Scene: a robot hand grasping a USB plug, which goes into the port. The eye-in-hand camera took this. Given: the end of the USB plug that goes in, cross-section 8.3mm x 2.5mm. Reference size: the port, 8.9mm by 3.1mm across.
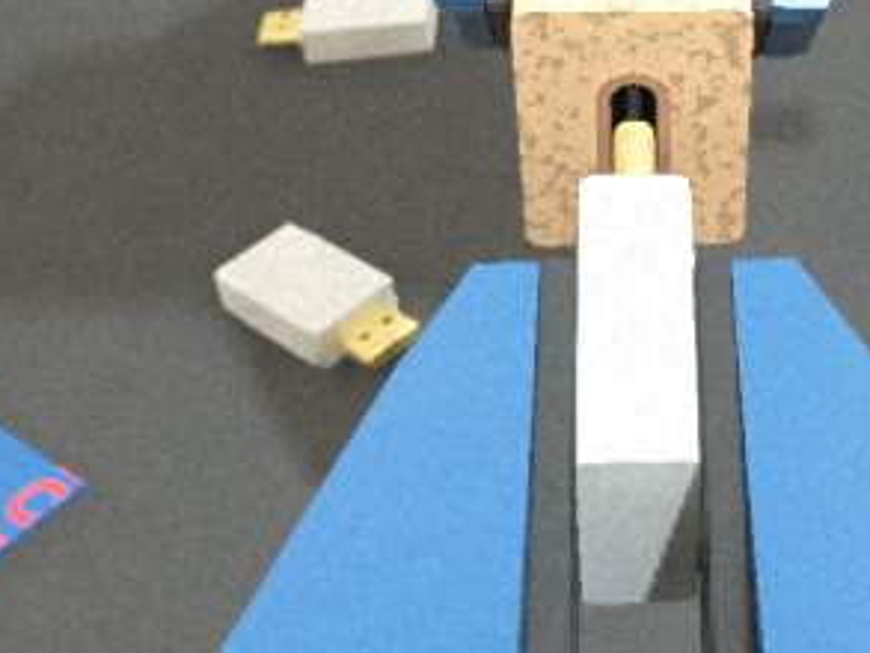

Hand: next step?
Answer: It's lined up and straight, so guide it straight in.
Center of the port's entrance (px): x=633, y=134
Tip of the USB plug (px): x=634, y=166
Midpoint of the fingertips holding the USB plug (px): x=636, y=328
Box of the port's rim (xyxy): [609, 83, 657, 182]
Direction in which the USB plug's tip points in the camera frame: [-0.03, -0.65, 0.76]
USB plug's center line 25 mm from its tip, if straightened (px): x=638, y=499
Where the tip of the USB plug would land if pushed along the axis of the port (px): x=633, y=134
